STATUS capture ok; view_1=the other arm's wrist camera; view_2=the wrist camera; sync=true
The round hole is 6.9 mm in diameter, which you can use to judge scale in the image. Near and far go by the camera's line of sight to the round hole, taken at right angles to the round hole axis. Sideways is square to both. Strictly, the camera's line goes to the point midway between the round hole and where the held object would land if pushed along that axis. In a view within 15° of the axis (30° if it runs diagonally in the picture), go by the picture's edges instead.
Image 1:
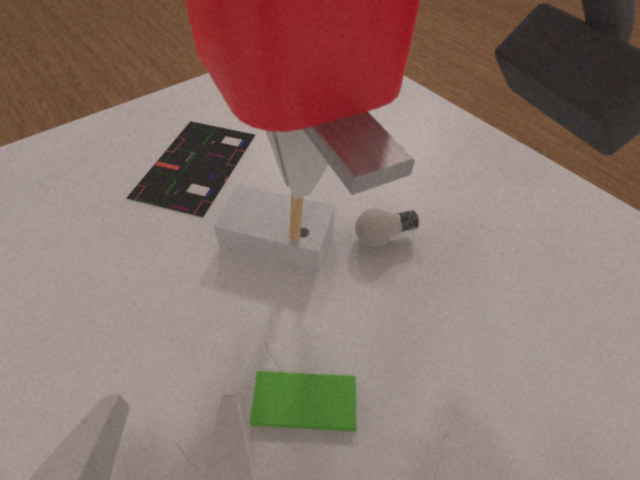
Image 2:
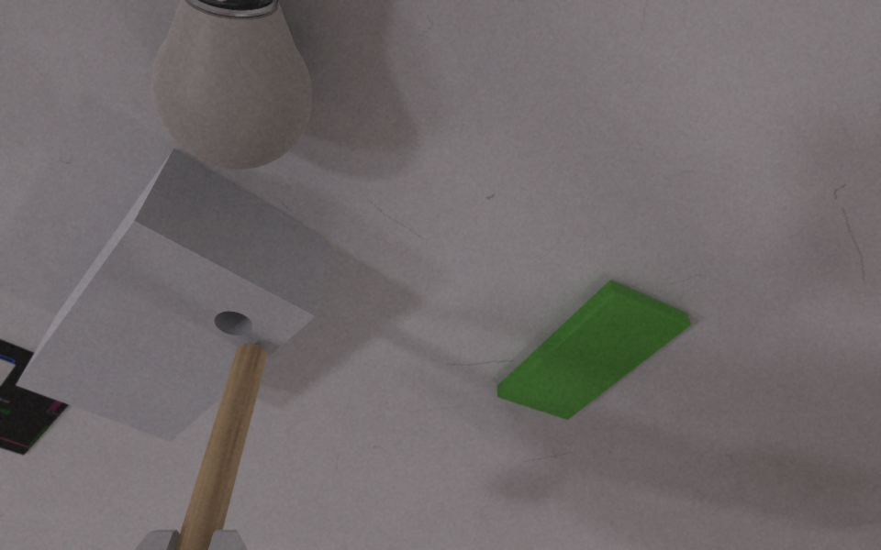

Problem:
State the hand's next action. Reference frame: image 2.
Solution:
Swing the held round peg's rear end 4° farther from the camera, pivoting on its leading end. Move the held round peg 4.7 mm left and 4.6 mm closer to the camera. Then push it straight in.
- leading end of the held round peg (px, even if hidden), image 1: [294, 237]
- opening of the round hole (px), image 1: [303, 232]
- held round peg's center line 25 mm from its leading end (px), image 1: [296, 204]
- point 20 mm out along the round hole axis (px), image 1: [302, 207]
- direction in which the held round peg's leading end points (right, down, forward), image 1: [-0.09, 0.61, 0.78]
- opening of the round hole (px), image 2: [233, 323]
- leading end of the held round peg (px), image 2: [252, 351]
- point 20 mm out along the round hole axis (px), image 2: [204, 417]
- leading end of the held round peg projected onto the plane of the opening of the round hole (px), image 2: [254, 344]
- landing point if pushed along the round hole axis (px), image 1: [294, 239]

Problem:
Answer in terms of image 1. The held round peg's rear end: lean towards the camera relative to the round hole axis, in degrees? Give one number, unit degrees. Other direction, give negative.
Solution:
-1

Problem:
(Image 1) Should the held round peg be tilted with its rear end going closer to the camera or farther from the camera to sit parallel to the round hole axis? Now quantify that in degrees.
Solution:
closer, 1°

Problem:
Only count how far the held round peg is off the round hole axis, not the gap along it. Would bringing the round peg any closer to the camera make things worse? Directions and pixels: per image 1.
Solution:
Yes

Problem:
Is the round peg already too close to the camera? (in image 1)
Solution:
Yes
